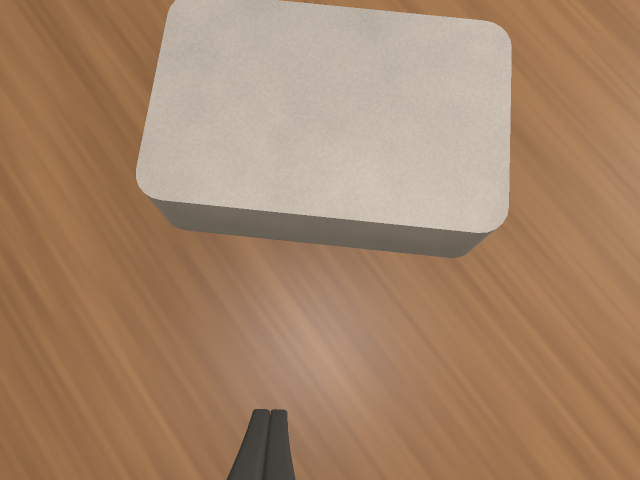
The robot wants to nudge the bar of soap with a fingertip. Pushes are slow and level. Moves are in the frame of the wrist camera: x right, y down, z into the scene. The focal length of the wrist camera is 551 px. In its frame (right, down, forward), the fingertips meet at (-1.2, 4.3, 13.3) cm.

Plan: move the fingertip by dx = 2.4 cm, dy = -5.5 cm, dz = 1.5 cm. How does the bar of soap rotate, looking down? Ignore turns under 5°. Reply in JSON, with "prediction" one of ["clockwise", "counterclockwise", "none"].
{"prediction": "counterclockwise"}
